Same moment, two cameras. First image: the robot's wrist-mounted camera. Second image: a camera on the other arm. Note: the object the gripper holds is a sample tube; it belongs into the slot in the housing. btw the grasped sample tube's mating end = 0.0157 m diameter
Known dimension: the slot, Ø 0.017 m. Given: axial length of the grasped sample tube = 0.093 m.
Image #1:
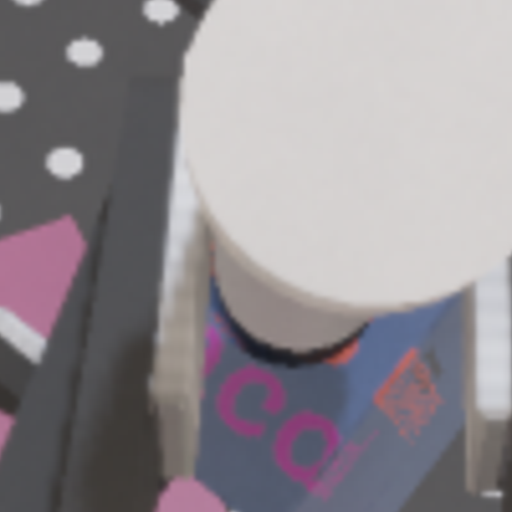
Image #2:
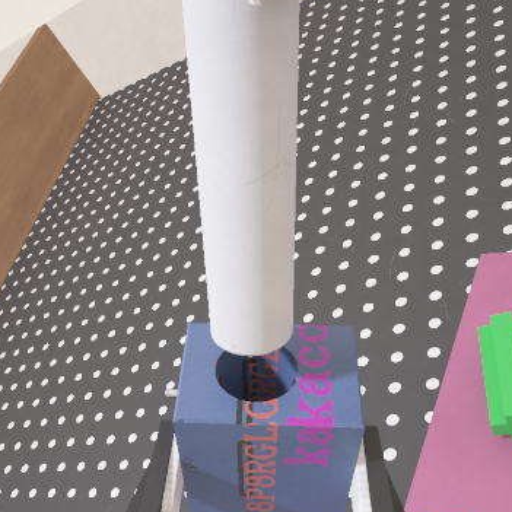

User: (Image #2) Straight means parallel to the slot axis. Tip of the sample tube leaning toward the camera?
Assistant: Yes
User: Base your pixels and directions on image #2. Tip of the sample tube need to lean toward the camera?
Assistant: No
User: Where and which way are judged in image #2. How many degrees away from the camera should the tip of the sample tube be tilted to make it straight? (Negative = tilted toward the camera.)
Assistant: 10°
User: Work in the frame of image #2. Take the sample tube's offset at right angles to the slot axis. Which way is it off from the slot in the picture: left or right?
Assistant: Left
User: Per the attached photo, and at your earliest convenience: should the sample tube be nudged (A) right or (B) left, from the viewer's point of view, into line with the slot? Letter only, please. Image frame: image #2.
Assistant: A
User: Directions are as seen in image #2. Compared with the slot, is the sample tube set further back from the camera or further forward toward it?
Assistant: Further back
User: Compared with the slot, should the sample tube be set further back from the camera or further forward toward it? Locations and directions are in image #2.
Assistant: Further forward
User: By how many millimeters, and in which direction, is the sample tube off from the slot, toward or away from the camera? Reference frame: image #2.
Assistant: 1 mm away from the camera
